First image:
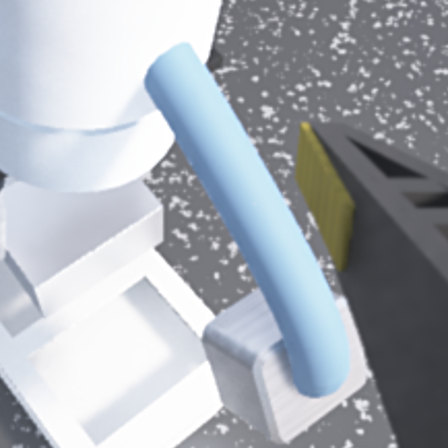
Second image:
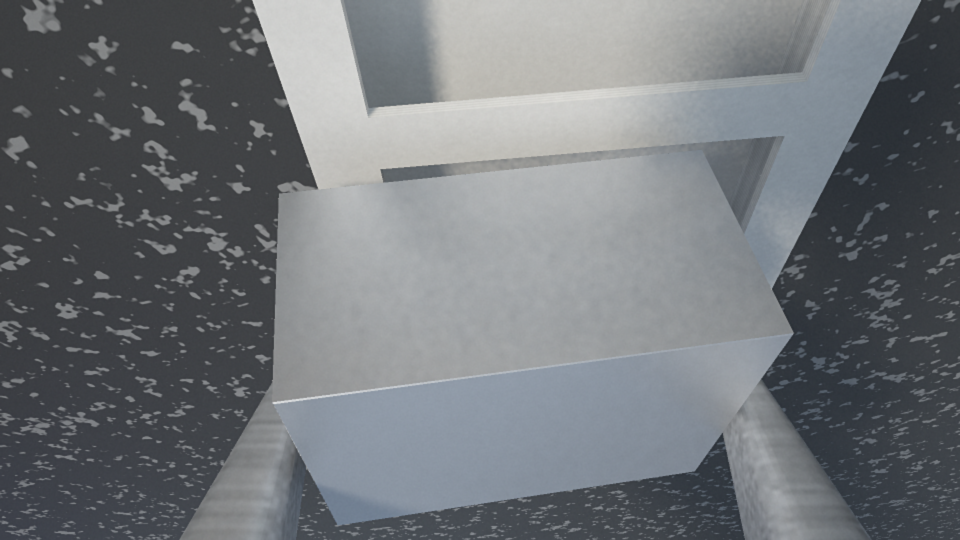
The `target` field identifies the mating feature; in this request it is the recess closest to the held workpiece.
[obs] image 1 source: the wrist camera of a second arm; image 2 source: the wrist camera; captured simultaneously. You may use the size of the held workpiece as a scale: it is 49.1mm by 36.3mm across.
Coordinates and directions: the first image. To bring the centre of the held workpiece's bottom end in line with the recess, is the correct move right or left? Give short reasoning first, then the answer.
Leading end at (75, 240), recess at (41, 257)
Gap along the axis ≈ 5.6 mm
Pushed straight in, it lands at (76, 247)
Its miss has a component of 35.4 px right
Scale that way ≈ 2.83 px/mm
Offset = 35.4 / 2.83 = 12.5 mm
Final answer: left
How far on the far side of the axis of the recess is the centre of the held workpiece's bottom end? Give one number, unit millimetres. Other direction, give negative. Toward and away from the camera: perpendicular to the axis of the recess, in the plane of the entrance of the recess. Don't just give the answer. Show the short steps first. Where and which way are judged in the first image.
The first image: leading end at (75, 240), recess at (41, 257)
The second image: leading end at (492, 265), recess at (573, 246)
Let g be the gap along the axis, d the offset away from the first image's camera, and s the offset to the right in the first image
s ≈ 12.5 mm
In the first image it looks 4.6 mm out along the axis: 0.46 g + 0.89 d - 0.04 s = 4.6
In the second image it looks 0.5 mm out along the axis: 0.79 g + 0.45 d - 0.41 s = 0.5
Solving: g = 5.5 mm, d = 2.9 mm
Final answer: 2.9
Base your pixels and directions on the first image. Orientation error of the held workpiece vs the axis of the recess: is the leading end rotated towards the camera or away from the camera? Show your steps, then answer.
Leading end at (75, 240)
20 mm back along its center line: (70, 214)
If it were straight, that would be at (74, 211)
The difference has a component of 2.4 px towards the camera
At about 2.62 px/mm, that's 2.4 / 2.62 = 0.9 mm
Its tail end leans asin(0.9 / 20) = 3° that way, so its leading end points away from the camera
Final answer: away
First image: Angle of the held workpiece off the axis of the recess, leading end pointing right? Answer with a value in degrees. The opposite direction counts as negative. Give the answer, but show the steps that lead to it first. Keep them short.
Leading end at (75, 240)
20 mm back along its center line: (70, 214)
If it were straight, that would be at (74, 211)
The difference has a component of 4.4 px left
At about 3.03 px/mm, that's 4.4 / 3.03 = 1.5 mm
Its tail end leans asin(1.5 / 20) = 4° that way, so its leading end points right
Final answer: 4
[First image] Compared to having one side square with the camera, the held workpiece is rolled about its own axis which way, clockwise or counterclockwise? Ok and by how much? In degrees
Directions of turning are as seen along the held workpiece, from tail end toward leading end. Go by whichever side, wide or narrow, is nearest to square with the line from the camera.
counterclockwise, 24°
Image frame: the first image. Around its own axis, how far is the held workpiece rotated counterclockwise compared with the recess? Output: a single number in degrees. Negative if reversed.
-3
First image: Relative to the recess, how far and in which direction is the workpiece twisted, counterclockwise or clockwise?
It's twisted 3° clockwise.
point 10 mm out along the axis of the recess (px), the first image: (39, 244)
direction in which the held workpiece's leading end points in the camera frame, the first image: [0.06, 0.50, 0.86]
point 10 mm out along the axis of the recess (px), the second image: (584, 303)
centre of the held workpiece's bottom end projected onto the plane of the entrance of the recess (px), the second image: (489, 234)
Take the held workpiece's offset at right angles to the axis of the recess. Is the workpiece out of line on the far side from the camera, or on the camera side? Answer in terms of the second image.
On the camera side, 5.6 mm.
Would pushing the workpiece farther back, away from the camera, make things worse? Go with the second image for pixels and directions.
No
